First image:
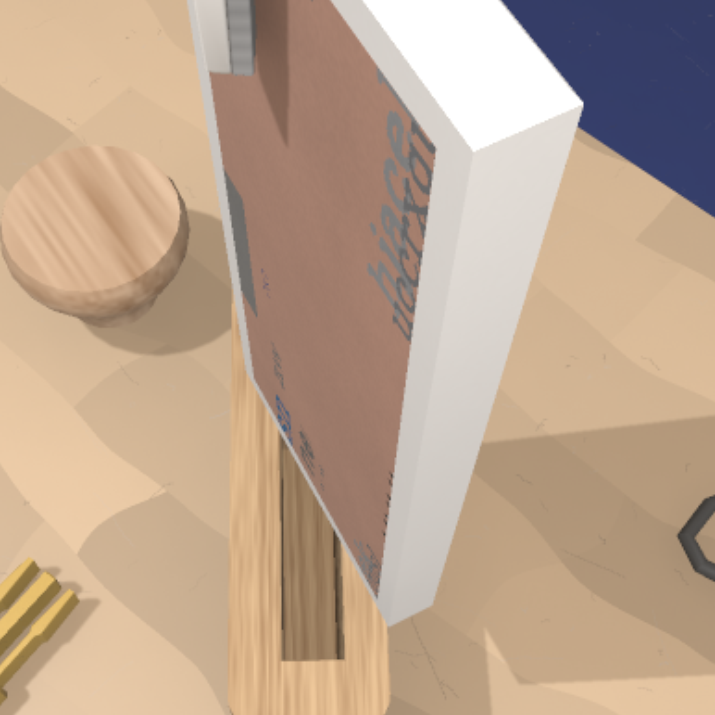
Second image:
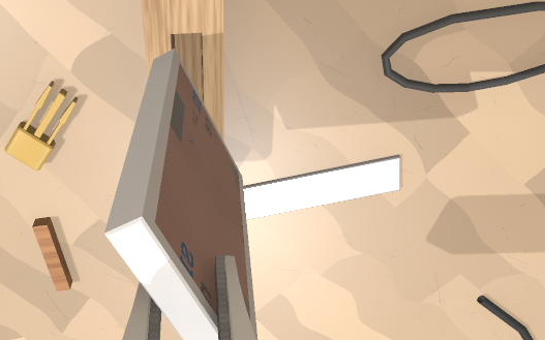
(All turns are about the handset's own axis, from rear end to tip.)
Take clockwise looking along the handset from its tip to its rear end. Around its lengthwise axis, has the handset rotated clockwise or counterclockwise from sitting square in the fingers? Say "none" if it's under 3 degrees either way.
clockwise
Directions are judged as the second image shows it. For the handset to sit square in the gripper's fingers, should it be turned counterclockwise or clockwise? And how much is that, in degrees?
clockwise, 28.1 degrees
